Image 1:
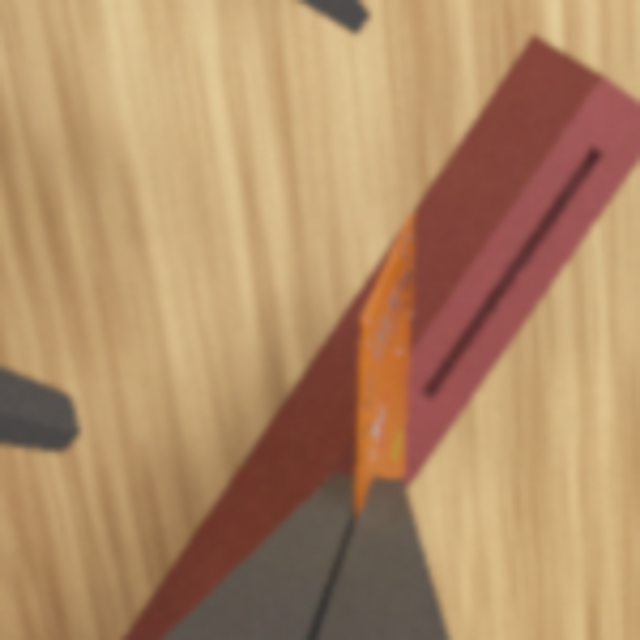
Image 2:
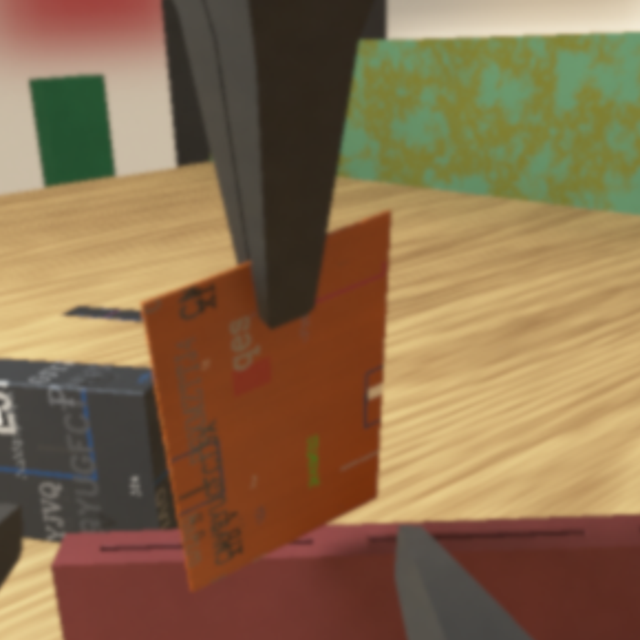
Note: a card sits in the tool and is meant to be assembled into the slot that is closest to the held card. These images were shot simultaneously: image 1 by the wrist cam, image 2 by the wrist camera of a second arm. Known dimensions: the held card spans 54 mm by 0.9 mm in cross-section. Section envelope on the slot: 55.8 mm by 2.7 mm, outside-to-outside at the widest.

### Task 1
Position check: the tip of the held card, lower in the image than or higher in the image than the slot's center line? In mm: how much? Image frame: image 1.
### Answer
lower, 11.4 mm
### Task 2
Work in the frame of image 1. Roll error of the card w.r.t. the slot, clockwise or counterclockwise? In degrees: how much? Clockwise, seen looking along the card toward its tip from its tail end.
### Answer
counterclockwise, 32°
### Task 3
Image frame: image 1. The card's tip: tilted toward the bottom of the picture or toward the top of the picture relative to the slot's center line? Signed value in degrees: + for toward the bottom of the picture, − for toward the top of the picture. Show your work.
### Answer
Tip at [406, 362]
50 mm back along its center line: [382, 449]
If it were straight, that would be at [491, 503]
The difference has a component of 58.9 px toward the top of the picture
At about 6.03 px/mm, that's 58.9 / 6.03 = 9.8 mm
Its tail end leans asin(9.8 / 50) = 11° that way, so its tip points toward the bottom of the picture
Final answer: 11
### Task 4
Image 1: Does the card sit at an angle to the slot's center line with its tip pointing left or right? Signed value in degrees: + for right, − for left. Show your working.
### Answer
Tip at [406, 362]
50 mm back along its center line: [382, 449]
If it were straight, that would be at [491, 503]
The difference has a component of 102.8 px left
At about 6.77 px/mm, that's 102.8 / 6.77 = 15.2 mm
Its tail end leans asin(15.2 / 50) = 18° that way, so its tip points right
Final answer: 18
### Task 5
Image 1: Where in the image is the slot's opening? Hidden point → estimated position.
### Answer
[510, 278]
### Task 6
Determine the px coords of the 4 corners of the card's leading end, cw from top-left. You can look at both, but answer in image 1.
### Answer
[409, 220], [414, 220], [403, 498], [398, 497]
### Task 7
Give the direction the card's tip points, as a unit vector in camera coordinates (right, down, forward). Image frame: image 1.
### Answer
[0.01, -0.20, 0.98]
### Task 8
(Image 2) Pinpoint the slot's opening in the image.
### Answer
[207, 544]
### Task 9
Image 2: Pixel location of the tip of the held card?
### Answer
[288, 542]
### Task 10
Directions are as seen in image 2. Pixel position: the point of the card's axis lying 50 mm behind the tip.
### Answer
[280, 395]
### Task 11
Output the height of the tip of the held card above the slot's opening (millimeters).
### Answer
5.8 mm
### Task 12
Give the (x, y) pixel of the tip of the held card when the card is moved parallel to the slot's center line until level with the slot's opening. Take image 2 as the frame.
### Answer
[289, 562]
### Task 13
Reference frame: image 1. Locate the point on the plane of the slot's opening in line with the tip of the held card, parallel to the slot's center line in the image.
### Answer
[398, 349]
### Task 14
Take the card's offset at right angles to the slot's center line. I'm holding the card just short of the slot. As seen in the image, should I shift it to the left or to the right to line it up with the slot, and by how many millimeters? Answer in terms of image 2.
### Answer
To the left, 20.7 mm
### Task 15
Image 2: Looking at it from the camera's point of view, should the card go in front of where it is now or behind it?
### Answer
behind
